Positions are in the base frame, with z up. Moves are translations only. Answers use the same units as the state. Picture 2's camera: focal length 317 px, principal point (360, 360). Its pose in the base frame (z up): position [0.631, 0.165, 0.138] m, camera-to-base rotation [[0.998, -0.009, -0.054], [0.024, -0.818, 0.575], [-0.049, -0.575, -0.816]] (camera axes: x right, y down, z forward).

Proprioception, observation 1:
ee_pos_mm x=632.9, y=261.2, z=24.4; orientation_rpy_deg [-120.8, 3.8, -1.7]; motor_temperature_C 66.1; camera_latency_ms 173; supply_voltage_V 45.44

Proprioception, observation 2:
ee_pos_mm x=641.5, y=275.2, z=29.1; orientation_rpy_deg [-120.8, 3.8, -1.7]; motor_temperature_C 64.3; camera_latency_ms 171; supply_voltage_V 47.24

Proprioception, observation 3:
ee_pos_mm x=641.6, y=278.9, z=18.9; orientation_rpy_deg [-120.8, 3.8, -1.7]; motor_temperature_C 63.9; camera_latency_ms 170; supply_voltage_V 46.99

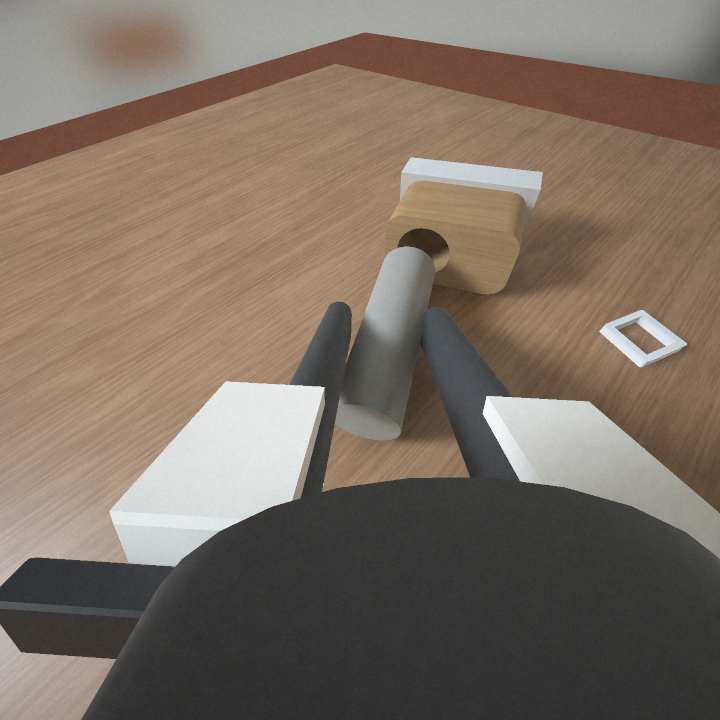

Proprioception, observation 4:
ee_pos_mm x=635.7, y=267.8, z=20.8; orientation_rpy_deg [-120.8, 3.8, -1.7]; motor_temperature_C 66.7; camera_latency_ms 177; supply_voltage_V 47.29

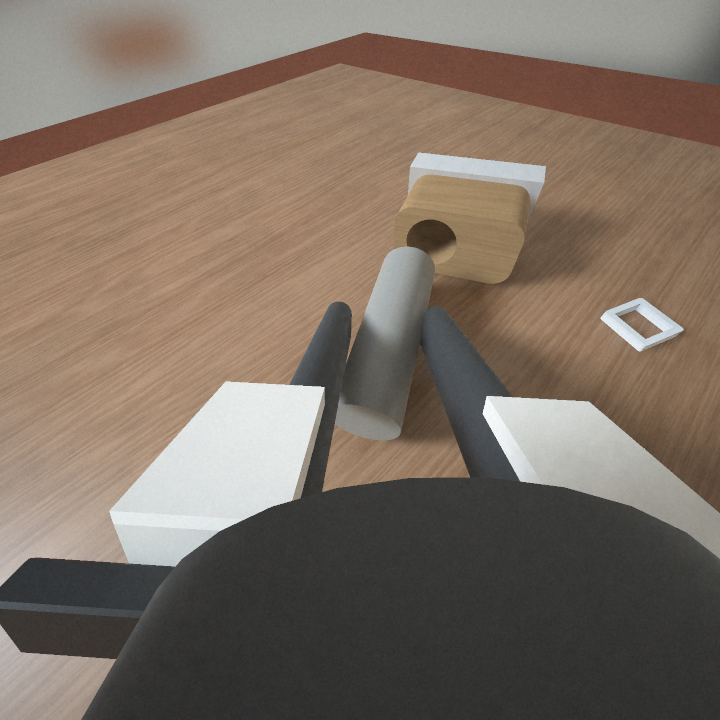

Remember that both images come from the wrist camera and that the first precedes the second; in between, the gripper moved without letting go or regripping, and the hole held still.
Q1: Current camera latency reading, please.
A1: 177 ms

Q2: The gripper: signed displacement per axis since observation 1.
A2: x=2.8, y=6.6, z=-3.6

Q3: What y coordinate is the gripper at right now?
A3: 267.8
